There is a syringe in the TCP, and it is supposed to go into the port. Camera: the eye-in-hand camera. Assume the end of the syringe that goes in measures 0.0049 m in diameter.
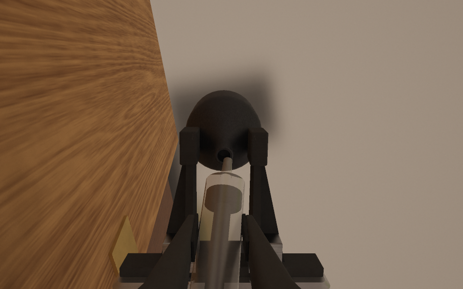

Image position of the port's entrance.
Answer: (223, 155)
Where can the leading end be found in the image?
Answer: (227, 159)
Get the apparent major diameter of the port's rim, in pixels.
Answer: 13 px
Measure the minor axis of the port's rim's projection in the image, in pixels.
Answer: 12 px
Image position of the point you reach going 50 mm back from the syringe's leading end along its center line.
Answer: (215, 273)
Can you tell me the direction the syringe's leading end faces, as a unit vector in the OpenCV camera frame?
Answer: [0.08, -0.78, 0.62]
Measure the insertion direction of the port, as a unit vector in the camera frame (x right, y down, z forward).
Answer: [-0.02, -0.26, 0.96]
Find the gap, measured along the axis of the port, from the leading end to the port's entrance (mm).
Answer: 2.5 mm
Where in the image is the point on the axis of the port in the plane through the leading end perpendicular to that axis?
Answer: (223, 157)
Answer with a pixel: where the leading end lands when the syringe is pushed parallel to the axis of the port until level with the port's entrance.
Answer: (227, 158)
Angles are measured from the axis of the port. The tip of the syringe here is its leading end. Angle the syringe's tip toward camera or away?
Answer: away
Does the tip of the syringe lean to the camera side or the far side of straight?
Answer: It leans to the camera side, by 36.5°.
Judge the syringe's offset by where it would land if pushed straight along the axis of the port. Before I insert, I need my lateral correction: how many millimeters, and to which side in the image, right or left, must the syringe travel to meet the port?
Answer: 1.8 mm, left
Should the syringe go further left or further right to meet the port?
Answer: left
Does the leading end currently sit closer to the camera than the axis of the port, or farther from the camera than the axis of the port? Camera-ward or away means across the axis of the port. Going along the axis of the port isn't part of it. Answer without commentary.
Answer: farther
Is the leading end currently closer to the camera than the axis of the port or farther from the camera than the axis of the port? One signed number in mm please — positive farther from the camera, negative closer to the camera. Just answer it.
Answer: 1.1
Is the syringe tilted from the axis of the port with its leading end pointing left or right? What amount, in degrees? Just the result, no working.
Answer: right, 6.6°
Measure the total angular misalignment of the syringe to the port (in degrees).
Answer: 37.0°
